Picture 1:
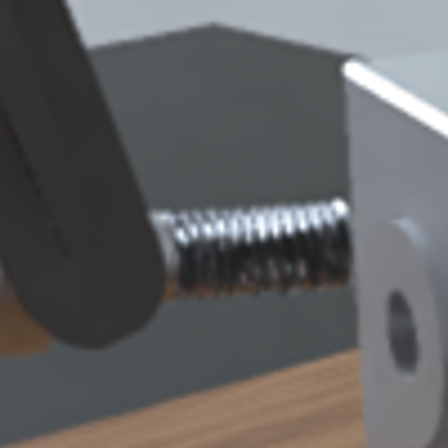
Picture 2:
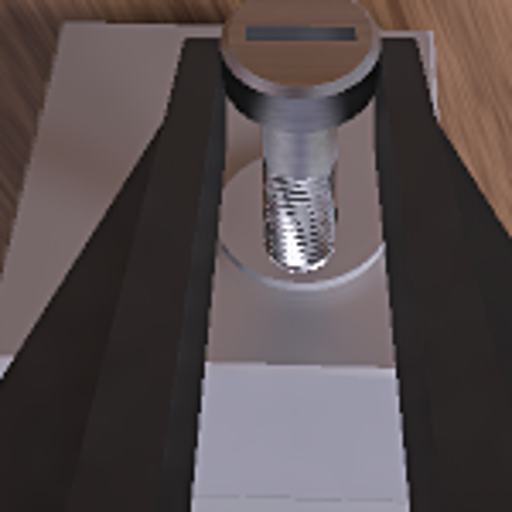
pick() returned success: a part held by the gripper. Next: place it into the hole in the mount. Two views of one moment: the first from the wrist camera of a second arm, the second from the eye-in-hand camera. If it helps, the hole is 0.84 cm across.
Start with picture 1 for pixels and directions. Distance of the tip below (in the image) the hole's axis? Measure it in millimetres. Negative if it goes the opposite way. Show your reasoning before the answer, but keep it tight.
Tip at (344, 245), hole at (402, 335)
Gap along the axis ≈ 5.1 mm
Pushed straight in, it lands at (398, 237)
Its miss has a component of 97.2 px toward the top of the picture
Scale that way ≈ 11.14 px/mm
Offset = 97.2 / 11.14 = 8.7 mm
So: -8.7
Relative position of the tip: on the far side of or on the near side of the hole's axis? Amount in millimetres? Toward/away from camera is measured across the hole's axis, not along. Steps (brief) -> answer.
Picture 1: tip at (344, 245), hole at (402, 335)
Picture 2: tip at (299, 245), hole at (302, 213)
Let g be the gap along the axis, d the offset away from picture 1's camera, and s the offset downward in picture 1
s ≈ -8.7 mm
In picture 1 it looks 4.0 mm out along the axis: 0.95 g + 0.31 d = 4.0
In picture 2 it looks -0.4 mm across the axis (right is positive): 0.96 d - 0.26 s = -0.4
Solving: g = 5.1 mm, d = -2.8 mm
So: near side, 2.8 mm
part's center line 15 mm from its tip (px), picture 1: (182, 256)
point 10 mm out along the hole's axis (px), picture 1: (298, 350)
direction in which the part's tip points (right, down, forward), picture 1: [0.92, -0.12, 0.36]
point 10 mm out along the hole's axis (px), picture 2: (303, 156)
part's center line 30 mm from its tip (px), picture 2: (300, 61)
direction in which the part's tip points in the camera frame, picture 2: [0.00, 0.68, 0.74]
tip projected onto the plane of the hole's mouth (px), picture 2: (299, 273)
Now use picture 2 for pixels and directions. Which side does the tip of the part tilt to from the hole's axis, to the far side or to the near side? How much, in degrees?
far side, 4°
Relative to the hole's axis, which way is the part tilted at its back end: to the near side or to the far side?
near side
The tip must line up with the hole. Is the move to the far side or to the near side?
far side
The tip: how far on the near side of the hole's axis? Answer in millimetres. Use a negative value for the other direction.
+9.2
